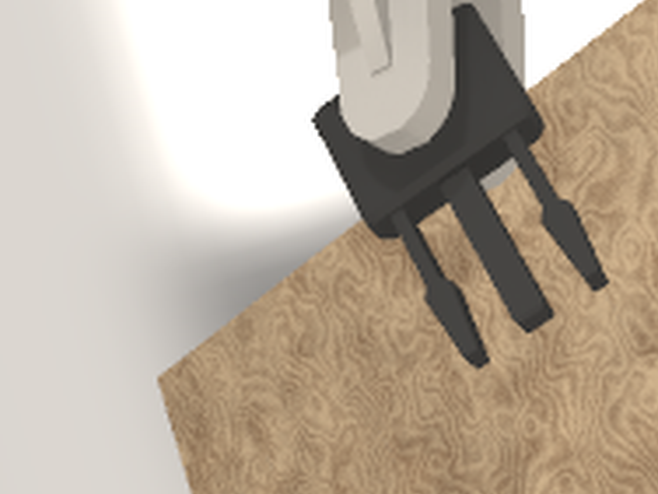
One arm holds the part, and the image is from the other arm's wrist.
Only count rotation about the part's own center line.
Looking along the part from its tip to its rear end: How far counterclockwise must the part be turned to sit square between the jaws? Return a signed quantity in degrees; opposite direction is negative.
14
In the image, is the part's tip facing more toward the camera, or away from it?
toward
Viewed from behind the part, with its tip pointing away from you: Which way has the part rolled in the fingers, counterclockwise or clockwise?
counterclockwise
